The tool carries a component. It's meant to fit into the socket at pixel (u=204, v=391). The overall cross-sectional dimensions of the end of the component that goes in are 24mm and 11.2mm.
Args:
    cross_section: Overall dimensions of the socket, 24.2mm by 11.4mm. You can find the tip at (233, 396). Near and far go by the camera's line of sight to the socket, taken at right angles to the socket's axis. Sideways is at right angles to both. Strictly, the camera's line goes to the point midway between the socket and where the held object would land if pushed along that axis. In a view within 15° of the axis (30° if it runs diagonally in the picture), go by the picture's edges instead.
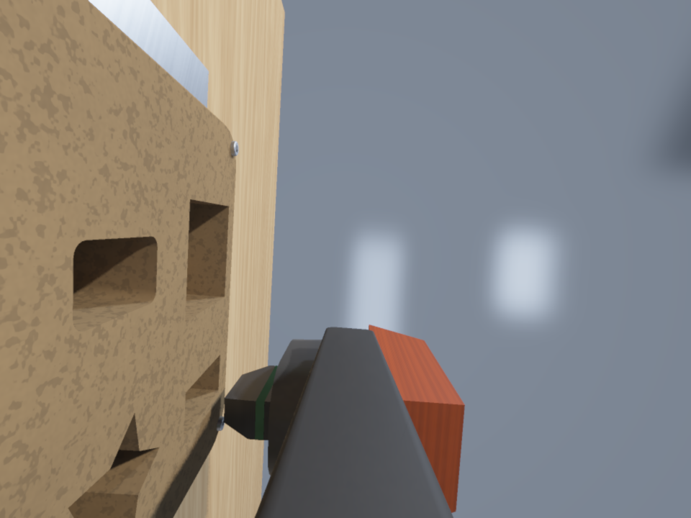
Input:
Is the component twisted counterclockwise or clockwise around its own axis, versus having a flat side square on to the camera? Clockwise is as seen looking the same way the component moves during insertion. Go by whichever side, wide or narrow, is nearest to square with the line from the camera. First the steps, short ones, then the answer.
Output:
Across its tip, its midline runs from (233, 408) to (233, 385)
Square to the camera, that would run from (231, 409) to (235, 384)
So it's rolled about 28° counterclockwise
=> counterclockwise

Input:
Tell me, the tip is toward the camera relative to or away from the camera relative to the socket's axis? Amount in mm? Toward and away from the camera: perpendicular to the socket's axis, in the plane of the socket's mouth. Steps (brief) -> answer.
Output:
Tip at (233, 396), socket at (204, 391)
Gap along the axis ≈ 4.7 mm
Pushed straight in, it lands at (218, 395)
Its miss has a component of 14.8 px away from the camera
Scale that way ≈ 1.03 px/mm
Offset = 14.8 / 1.03 = 14.4 mm
=> 14.4 mm away

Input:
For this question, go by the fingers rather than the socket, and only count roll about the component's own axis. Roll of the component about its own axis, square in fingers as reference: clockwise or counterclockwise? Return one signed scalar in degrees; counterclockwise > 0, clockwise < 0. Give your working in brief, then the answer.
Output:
Across its tip, its midline runs from (233, 408) to (233, 385)
Square in the fingers, that would run from (234, 406) to (232, 387)
So it's rolled about 15° clockwise
=> -15

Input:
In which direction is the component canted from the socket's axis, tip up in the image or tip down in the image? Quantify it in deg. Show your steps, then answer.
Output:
Tip at (233, 396)
50 mm back along its center line: (394, 405)
If it were straight, that would be at (393, 407)
The difference has a component of 1.3 px up in the image
At about 3.49 px/mm, that's 1.3 / 3.49 = 0.4 mm
Its back end leans asin(0.4 / 50) = 0° that way
=> 0°

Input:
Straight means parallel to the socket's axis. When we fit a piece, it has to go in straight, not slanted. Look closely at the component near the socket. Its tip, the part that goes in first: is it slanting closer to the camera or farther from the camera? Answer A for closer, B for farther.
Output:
B

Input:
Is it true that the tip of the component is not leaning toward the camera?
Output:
Yes
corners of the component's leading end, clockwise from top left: (241, 374), (241, 395), (223, 422), (224, 398)
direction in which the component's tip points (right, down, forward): [-1.00, -0.05, 0.02]
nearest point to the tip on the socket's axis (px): (221, 392)
